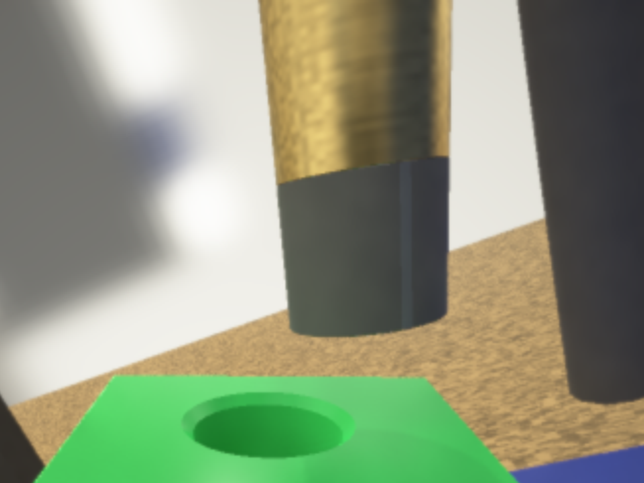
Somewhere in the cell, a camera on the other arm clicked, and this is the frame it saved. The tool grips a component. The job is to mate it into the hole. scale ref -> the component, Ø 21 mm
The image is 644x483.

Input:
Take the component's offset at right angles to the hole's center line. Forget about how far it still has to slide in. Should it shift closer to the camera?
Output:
Yes

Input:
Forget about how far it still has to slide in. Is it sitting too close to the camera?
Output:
No

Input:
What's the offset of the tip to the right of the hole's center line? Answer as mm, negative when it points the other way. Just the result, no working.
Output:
13

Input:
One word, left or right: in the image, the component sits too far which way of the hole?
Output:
right

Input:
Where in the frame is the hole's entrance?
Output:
[267, 420]

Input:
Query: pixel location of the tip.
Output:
[365, 321]

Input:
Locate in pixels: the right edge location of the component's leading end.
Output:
[445, 312]

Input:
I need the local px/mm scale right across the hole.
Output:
7.0

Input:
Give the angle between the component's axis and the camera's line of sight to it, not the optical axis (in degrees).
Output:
80

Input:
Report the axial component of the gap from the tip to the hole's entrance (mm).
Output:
13

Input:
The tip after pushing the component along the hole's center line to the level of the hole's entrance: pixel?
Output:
[356, 411]

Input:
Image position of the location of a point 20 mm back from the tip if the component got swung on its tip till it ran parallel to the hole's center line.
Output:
[383, 155]

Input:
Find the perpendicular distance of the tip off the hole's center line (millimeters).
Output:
14
